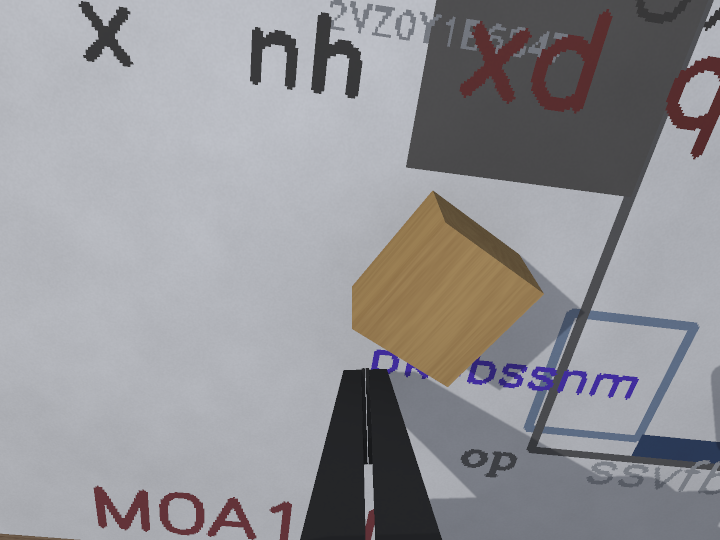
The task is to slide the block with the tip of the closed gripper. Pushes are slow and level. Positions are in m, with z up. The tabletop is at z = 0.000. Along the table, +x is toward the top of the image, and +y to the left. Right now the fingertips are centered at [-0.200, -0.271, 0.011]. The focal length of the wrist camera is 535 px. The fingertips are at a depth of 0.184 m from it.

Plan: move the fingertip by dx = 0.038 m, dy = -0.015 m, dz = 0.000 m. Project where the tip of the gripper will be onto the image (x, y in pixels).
[414, 284]

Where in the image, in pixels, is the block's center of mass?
[440, 289]

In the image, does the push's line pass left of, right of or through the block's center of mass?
Left of it

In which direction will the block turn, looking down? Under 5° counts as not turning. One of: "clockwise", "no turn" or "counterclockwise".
clockwise

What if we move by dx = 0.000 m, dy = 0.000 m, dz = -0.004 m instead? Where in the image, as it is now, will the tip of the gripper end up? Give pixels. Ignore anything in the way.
[365, 372]

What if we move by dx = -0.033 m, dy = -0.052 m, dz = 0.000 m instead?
[504, 449]
